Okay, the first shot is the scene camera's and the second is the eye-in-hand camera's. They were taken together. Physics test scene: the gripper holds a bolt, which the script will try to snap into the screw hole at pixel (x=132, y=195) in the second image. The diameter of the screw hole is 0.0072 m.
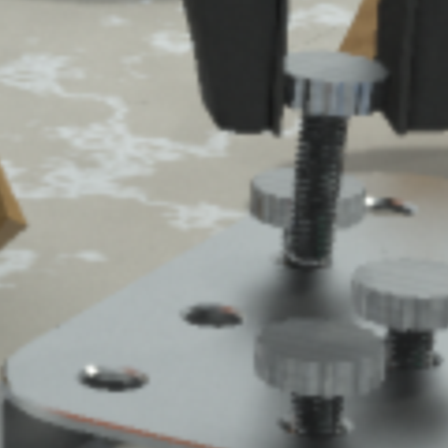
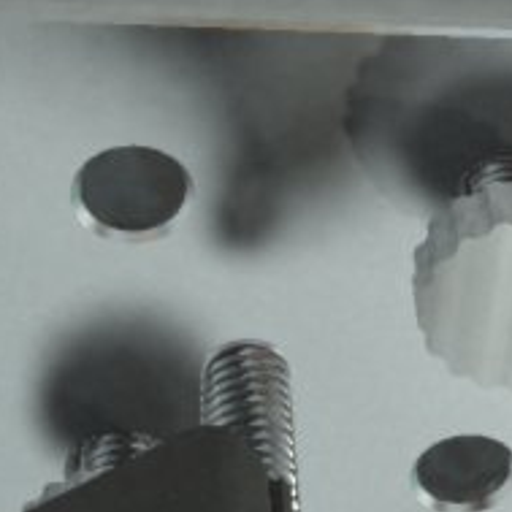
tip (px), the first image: (308, 256)
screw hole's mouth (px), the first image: (212, 315)
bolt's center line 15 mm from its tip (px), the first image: (322, 137)
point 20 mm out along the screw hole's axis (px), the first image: (221, 156)
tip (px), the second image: (245, 368)
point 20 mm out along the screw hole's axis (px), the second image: (113, 425)
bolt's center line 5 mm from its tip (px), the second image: (247, 429)
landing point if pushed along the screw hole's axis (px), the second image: (244, 295)
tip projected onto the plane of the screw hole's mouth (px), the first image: (305, 310)
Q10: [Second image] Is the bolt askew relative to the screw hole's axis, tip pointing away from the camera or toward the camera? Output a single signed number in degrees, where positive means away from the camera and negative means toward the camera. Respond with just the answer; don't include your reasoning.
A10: -2
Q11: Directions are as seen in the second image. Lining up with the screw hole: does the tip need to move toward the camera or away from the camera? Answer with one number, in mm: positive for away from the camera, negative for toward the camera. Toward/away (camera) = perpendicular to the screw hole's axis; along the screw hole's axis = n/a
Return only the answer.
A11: -8.7
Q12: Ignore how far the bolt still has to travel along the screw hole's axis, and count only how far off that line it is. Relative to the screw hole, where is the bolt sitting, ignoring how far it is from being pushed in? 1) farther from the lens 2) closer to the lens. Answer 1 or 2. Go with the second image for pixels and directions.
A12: 1
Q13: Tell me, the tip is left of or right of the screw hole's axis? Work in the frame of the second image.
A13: right
